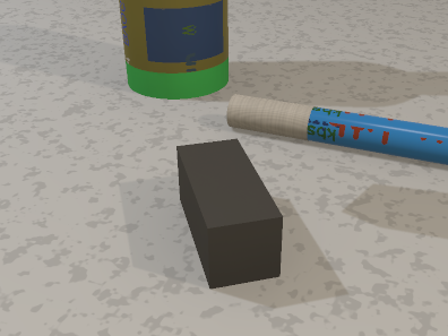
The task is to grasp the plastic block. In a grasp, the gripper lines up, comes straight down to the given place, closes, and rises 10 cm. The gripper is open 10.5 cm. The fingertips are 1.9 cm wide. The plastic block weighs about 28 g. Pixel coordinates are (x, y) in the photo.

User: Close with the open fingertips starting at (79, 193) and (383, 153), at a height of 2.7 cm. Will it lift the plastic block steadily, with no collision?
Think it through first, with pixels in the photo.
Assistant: Way in: clear.
Between the pads: nothing. They close 0.3 cm short of it.
Answer: No.
